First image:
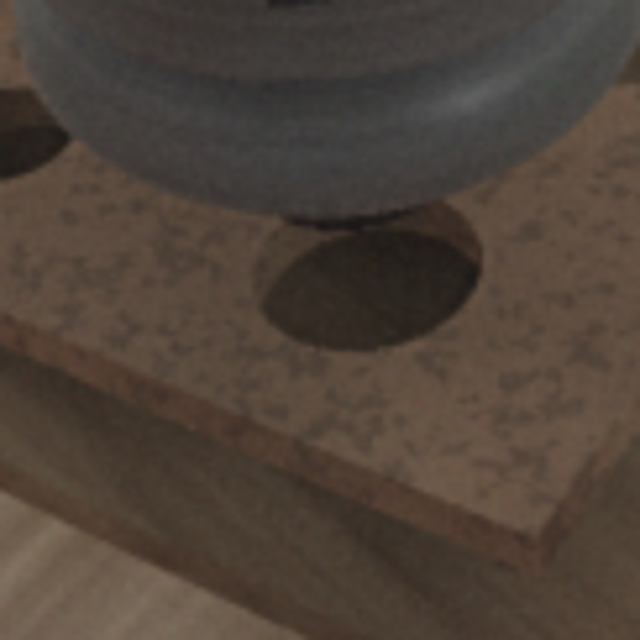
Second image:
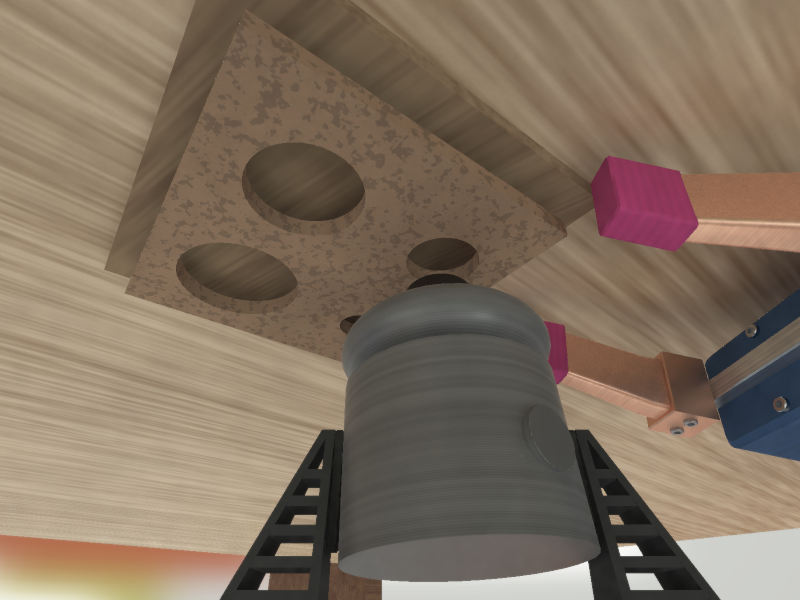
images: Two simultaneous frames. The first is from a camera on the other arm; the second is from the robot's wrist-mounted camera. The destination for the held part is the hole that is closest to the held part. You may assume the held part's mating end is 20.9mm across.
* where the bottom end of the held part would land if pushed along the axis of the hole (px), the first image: (363, 253)
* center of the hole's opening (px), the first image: (366, 266)
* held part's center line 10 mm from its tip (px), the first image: (338, 68)
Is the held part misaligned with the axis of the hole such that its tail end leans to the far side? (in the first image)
no
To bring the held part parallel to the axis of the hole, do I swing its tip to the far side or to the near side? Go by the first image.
near side
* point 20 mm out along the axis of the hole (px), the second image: (446, 320)
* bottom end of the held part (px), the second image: (438, 295)
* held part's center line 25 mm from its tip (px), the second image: (446, 375)
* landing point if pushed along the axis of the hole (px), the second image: (436, 262)
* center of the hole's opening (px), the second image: (442, 262)
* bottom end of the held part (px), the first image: (346, 156)
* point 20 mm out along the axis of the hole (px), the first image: (337, 95)
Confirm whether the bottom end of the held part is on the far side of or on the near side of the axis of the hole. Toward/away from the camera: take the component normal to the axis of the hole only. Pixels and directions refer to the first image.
far side
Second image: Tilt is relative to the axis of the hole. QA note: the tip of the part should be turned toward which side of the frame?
Right
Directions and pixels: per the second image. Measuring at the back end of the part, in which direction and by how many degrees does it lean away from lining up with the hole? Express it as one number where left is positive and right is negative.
-2°
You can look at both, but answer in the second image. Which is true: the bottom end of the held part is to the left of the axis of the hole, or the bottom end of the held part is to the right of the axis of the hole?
left
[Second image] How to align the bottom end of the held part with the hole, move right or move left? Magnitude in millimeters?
1.8 mm right
